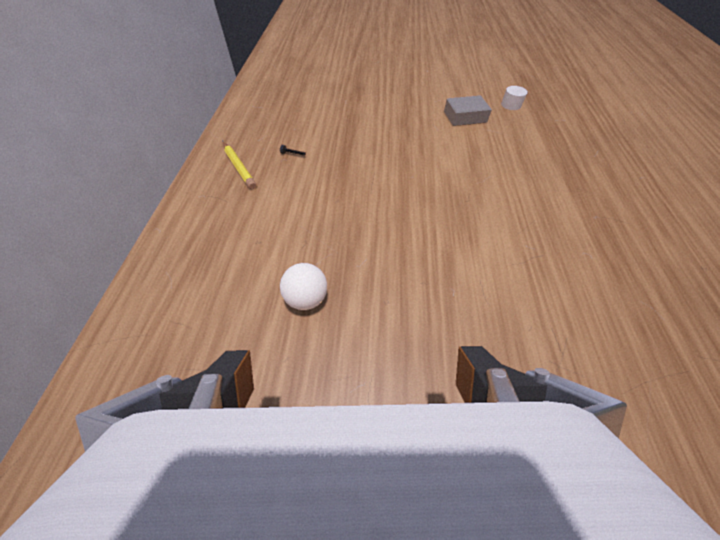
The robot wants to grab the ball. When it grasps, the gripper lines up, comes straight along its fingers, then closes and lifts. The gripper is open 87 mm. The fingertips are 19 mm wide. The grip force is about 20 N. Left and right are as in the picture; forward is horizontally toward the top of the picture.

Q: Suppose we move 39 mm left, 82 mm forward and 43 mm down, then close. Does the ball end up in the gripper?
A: No
